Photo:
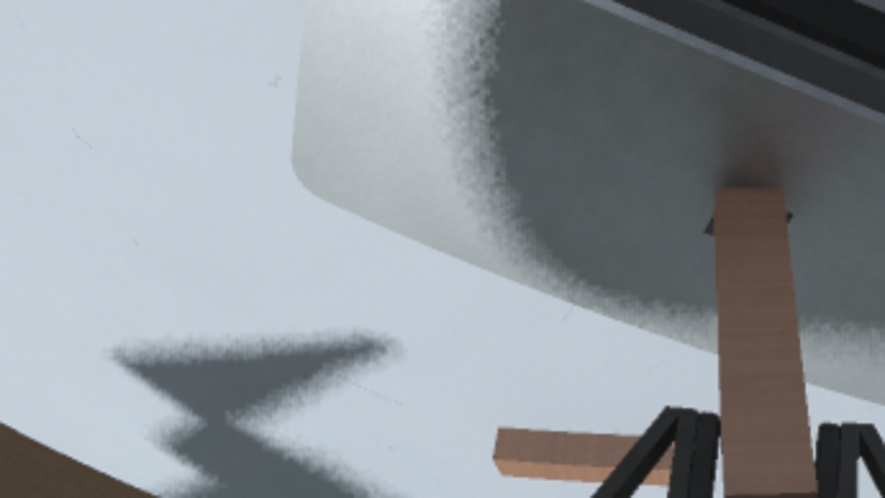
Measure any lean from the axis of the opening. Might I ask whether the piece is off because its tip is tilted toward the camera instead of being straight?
No
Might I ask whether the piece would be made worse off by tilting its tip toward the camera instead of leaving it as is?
No
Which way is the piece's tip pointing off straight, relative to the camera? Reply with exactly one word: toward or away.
away
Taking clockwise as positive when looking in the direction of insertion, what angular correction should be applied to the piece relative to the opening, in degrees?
22°
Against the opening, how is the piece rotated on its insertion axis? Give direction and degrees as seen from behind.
Anticlockwise 22°
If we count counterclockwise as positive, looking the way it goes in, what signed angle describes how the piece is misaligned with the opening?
22°
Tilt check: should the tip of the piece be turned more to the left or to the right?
right
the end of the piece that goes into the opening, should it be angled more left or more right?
right
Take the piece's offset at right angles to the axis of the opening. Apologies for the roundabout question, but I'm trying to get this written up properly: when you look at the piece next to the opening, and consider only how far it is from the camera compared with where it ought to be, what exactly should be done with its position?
Move it farther from the camera
